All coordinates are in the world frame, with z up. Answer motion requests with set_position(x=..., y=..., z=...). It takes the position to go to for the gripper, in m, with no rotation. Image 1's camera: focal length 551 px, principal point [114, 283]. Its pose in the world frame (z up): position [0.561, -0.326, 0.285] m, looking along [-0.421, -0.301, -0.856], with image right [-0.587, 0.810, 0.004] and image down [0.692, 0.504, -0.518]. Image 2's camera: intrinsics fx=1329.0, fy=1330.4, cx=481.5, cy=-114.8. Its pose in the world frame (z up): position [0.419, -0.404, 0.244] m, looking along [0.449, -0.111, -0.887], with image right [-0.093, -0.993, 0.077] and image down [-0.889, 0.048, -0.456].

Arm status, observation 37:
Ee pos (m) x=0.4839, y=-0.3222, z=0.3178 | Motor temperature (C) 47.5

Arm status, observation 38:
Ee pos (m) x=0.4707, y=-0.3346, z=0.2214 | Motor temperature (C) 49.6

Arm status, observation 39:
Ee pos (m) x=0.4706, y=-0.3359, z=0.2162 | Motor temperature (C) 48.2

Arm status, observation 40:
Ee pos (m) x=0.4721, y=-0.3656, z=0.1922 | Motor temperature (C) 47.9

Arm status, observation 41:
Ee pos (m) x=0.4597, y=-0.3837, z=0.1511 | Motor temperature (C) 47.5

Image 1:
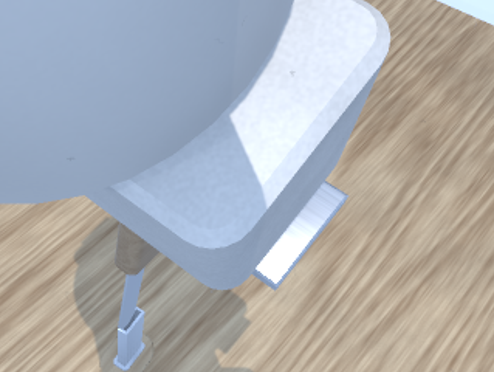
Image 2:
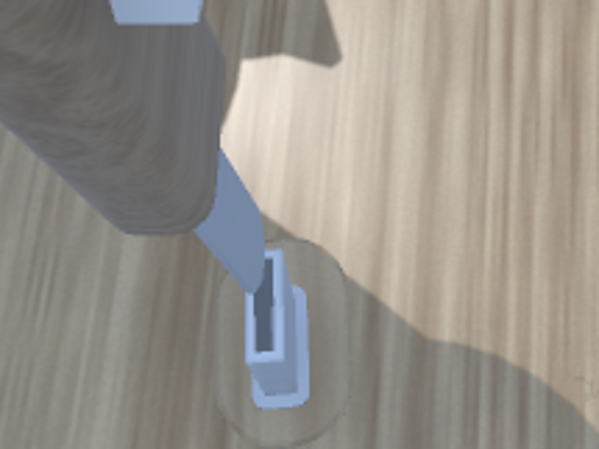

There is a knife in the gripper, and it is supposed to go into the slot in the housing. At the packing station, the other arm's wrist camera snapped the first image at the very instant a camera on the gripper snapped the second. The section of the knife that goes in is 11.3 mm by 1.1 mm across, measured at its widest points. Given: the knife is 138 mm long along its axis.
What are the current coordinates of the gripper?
x=0.4597, y=-0.3837, z=0.1511
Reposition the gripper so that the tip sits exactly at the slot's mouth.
set_position(x=0.4542, y=-0.3837, z=0.1492)
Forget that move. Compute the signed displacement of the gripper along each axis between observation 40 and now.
x=-0.0124, y=-0.0181, z=-0.0411
